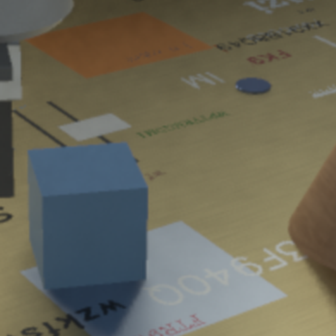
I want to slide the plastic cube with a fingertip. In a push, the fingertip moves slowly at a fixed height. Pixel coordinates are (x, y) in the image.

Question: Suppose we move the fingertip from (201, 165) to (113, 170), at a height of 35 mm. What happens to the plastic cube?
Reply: It slides, and turns counterclockwise by about 20° (seen from above).
